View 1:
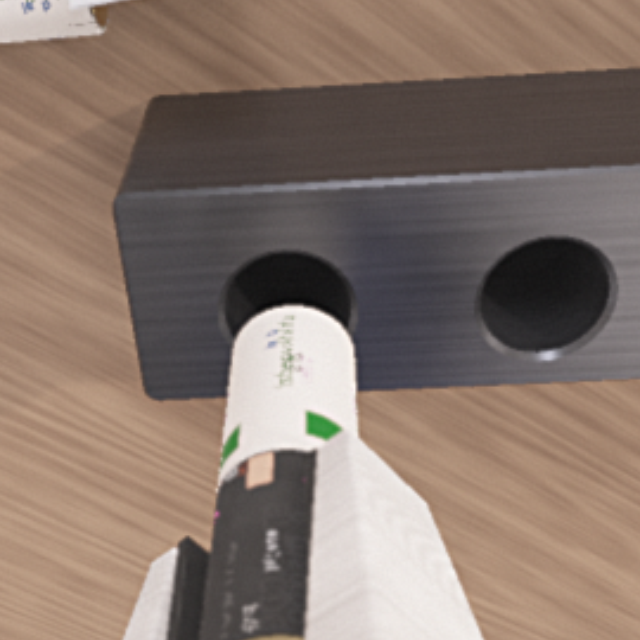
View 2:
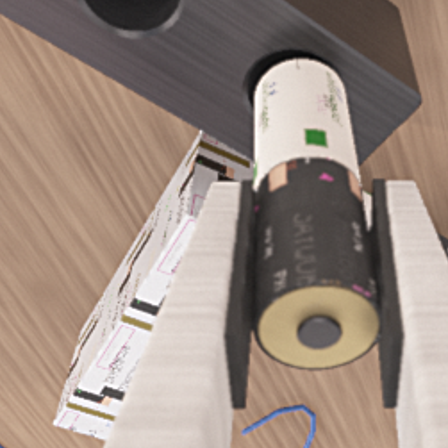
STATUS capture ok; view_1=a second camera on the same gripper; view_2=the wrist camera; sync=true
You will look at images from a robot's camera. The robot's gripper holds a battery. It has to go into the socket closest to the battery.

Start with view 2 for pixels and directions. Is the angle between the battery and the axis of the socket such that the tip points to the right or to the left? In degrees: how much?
2° left
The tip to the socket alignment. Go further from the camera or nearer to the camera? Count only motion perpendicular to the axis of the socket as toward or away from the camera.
further
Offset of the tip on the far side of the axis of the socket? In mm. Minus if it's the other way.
-4
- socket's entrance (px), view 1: (287, 313)
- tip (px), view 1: (293, 357)
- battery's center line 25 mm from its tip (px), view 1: (290, 448)
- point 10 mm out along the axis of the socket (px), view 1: (287, 342)
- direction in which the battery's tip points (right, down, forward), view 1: [0.03, -0.63, 0.78]
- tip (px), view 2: (300, 98)
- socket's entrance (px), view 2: (292, 92)
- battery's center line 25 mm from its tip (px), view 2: (305, 161)
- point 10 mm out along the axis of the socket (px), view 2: (292, 115)
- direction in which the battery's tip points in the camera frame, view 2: [-0.06, -0.57, 0.82]
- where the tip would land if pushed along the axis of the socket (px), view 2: (300, 79)
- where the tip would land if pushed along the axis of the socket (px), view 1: (293, 332)
